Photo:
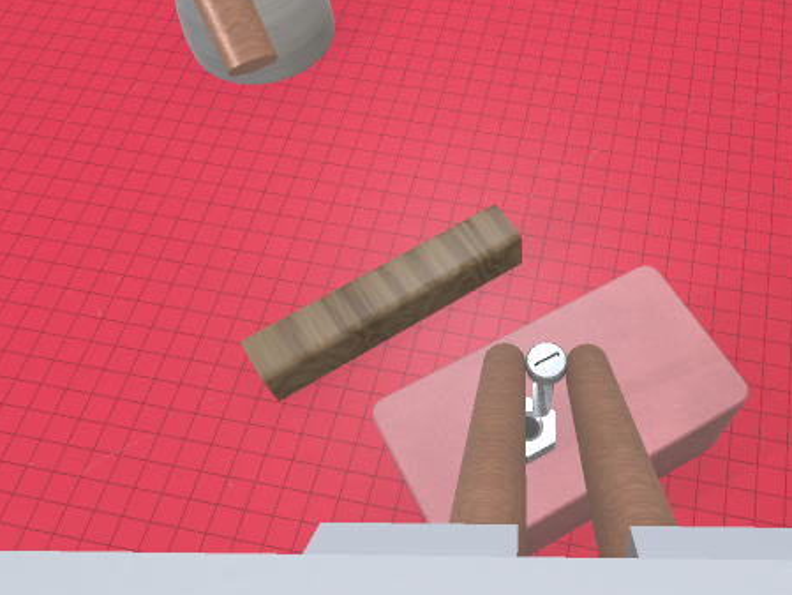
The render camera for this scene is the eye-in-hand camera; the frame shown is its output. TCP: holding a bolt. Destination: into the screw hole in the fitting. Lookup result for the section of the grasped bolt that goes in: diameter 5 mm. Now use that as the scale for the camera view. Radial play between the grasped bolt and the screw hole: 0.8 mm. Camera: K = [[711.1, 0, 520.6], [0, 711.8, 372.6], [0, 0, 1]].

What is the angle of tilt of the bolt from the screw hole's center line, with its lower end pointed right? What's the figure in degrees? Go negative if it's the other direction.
-1
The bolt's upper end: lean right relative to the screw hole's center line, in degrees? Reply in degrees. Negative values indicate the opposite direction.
1
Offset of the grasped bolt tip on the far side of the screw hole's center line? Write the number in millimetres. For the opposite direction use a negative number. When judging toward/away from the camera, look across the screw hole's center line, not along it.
3.5
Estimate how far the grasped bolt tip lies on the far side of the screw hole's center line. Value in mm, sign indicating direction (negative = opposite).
3.5
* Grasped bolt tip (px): [541, 409]
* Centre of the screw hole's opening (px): [527, 426]
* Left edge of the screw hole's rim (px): [515, 425]
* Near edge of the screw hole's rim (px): [526, 437]
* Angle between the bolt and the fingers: 40 degrees
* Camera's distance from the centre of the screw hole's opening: 19.2 cm
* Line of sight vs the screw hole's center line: 21 degrees
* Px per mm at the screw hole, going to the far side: 3.5
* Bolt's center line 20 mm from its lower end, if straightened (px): [543, 377]
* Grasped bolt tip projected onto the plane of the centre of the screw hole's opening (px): [540, 414]
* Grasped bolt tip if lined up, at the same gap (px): [527, 420]
